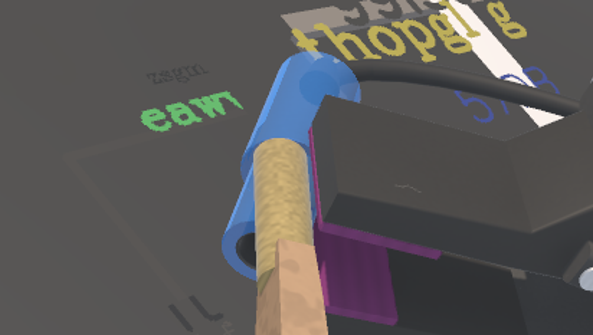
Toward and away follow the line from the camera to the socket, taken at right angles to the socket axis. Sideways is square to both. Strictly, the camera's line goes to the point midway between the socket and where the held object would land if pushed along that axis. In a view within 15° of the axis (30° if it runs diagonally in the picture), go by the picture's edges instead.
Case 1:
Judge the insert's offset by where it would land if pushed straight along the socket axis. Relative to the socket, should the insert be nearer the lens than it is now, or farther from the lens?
Farther
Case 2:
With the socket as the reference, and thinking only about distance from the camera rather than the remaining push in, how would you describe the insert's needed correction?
Further from the camera
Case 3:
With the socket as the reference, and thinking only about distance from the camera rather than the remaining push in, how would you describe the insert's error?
Closer to the camera than the target
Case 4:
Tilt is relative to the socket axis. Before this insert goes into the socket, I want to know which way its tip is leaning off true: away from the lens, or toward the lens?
Toward the lens
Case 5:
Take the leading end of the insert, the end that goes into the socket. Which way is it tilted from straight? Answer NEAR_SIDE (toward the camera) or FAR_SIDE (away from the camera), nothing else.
NEAR_SIDE
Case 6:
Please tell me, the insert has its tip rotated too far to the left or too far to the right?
Too far to the left.
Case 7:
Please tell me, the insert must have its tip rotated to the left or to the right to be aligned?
To the right.
